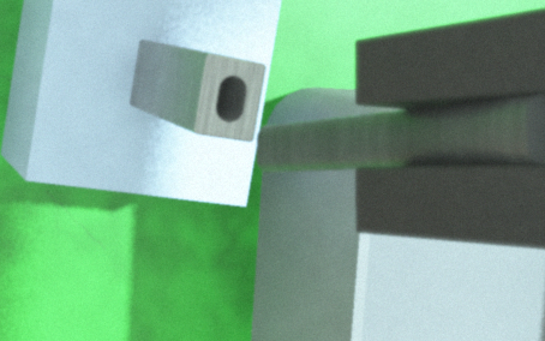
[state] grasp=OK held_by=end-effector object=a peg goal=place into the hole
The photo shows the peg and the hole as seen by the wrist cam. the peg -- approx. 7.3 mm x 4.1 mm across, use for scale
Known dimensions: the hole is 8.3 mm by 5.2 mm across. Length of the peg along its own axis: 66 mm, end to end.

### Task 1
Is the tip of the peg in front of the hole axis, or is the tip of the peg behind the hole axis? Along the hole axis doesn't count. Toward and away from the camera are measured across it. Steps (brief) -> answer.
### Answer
Tip at (268, 148), hole at (231, 98)
Gap along the axis ≈ 28.5 mm
Pushed straight in, it lands at (213, 126)
Its miss has a component of 8.0 px toward the viewer
Scale that way ≈ 5.44 px/mm
Offset = 8.0 / 5.44 = 1.5 mm
Final answer: In front

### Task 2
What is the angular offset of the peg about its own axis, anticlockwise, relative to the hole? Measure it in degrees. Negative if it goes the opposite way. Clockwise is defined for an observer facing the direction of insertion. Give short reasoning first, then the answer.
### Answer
Across its tip, its midline runs from (268, 125) to (268, 172)
Matched to the hole, that would run from (271, 125) to (266, 172)
So it's rolled about 7° anticlockwise
Final answer: 7

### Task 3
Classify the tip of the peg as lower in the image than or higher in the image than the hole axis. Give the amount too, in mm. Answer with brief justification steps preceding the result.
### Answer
Tip at (268, 148), hole at (231, 98)
Gap along the axis ≈ 28.5 mm
Pushed straight in, it lands at (213, 126)
Its miss has a component of 32.3 px toward the bottom of the picture
Scale that way ≈ 5.65 px/mm
Offset = 32.3 / 5.65 = 5.7 mm
Final answer: 5.7 mm lower

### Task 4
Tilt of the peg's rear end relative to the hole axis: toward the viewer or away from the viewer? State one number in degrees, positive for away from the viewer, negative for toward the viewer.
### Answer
2

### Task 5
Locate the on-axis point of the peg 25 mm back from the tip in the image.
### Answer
(349, 143)

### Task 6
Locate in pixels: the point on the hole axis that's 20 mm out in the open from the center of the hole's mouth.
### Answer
(270, 111)

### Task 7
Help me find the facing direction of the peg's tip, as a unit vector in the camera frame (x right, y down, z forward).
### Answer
[-0.54, 0.00, 0.84]

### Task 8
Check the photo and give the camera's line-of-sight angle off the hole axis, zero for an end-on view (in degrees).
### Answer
19

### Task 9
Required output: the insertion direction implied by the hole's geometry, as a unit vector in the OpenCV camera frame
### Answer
[-0.46, -0.17, 0.87]
